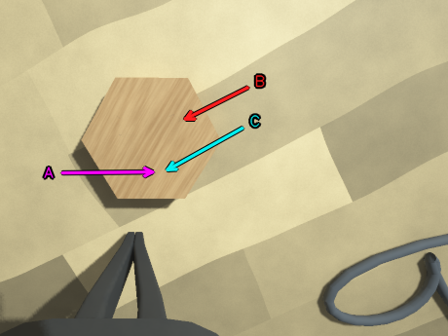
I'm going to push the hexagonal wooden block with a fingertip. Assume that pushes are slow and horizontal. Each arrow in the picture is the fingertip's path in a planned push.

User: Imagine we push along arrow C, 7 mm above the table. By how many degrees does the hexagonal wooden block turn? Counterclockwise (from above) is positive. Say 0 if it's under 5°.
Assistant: -33
